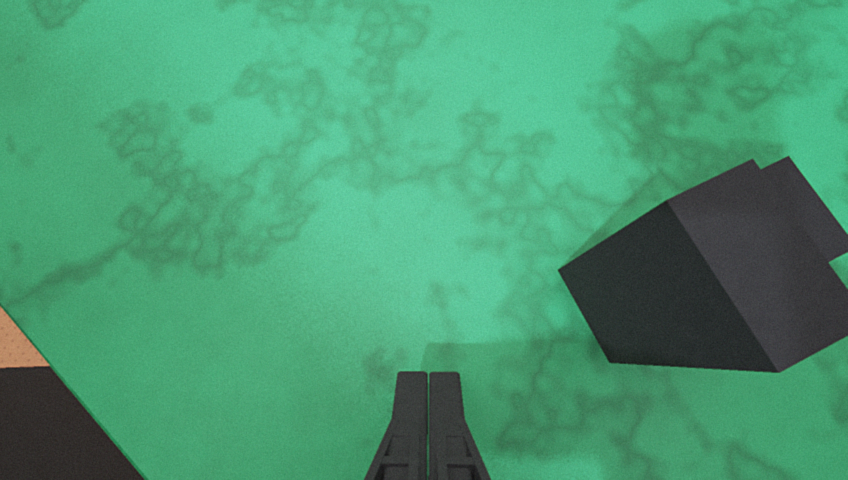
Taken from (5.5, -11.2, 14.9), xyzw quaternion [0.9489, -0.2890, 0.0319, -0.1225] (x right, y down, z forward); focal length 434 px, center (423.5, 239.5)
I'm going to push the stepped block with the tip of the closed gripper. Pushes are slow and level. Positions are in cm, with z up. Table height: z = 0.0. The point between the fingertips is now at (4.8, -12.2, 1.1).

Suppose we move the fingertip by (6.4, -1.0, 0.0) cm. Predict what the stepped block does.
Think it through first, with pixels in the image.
The push goes from (428, 394) to (613, 302).
In the image, it goes mostly right.
The center of mass is at (691, 267). Projected to the push's height, it's at (668, 275).
The push's line passes through the center of mass.
Pushing right, through the center of mass, slides it with almost no turn.
Answer: It slides along with almost no turn.
